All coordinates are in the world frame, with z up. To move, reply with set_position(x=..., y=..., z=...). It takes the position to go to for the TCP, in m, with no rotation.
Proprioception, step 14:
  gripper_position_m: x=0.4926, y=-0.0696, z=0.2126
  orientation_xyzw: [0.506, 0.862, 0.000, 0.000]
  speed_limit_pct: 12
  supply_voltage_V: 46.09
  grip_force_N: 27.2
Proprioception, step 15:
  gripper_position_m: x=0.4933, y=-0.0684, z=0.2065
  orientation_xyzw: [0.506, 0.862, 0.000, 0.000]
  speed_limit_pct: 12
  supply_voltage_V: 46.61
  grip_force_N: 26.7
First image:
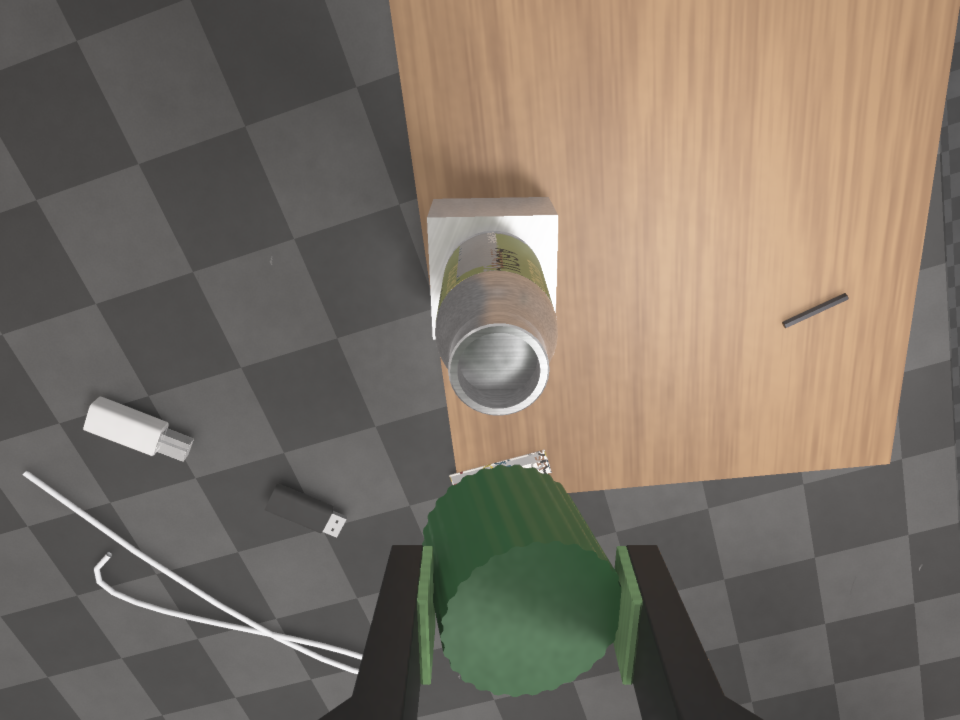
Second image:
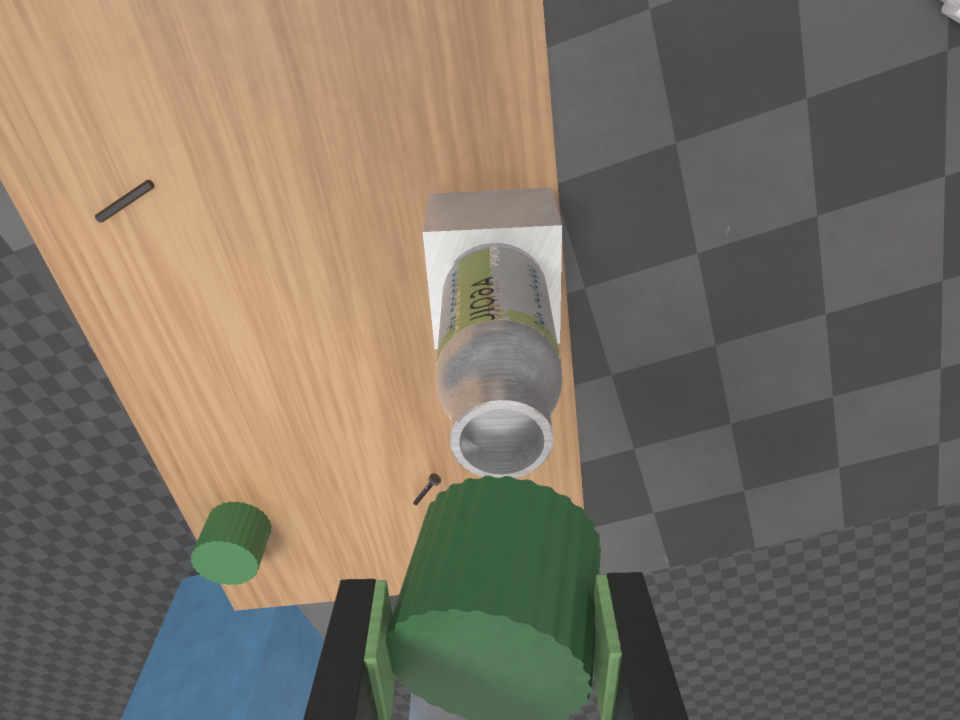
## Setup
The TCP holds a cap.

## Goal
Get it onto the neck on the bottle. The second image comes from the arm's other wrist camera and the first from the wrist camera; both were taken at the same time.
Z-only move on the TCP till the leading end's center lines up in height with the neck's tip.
set_position(x=0.4933, y=-0.0684, z=0.1540)
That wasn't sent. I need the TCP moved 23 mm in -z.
set_position(x=0.4933, y=-0.0684, z=0.1835)
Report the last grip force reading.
26.7 N
